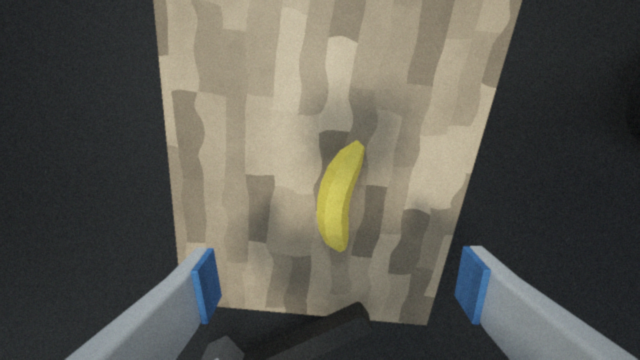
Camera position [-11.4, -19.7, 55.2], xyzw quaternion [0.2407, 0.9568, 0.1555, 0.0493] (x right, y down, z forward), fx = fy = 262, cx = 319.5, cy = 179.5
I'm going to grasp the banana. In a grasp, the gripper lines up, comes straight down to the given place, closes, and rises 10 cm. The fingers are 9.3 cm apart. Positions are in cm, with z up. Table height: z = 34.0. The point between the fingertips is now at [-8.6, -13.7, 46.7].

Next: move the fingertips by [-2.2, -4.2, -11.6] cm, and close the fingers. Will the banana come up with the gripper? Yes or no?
No

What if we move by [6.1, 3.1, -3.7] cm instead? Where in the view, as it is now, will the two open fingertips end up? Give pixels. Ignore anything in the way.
[188, 309] and [344, 309]

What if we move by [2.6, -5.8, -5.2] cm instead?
[153, 147] and [326, 144]
